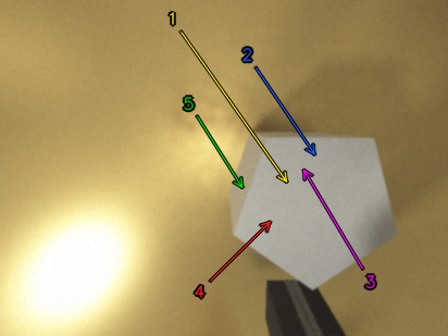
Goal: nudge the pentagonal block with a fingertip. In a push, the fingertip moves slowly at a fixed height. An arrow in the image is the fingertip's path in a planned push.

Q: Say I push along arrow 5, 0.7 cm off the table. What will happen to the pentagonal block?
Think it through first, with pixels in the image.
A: The push goes from [197, 116] to [242, 187].
In the image, it goes mostly down.
The center of mass is at [295, 189]. Projected to the push's height, it's at [286, 181].
The push's line passes left of the center of mass.
Pushing down, left of the center of mass, turns it counterclockwise.
Answer: It slides, and turns counterclockwise by about 20° (seen from above).
